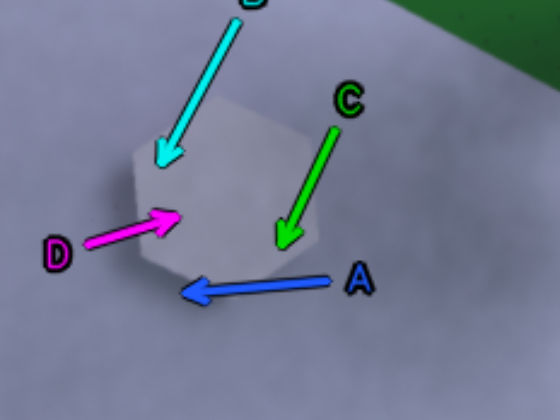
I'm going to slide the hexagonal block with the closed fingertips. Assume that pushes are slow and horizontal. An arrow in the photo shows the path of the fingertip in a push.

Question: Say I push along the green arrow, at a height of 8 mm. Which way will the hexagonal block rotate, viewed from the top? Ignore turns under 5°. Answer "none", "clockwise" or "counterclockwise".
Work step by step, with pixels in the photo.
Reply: The push goes from (335, 130) to (281, 244).
In the photo, it goes mostly down.
The center of mass is at (224, 199).
The push's line passes right of the center of mass.
Pushing down, right of the center of mass, turns it clockwise.
Answer: clockwise
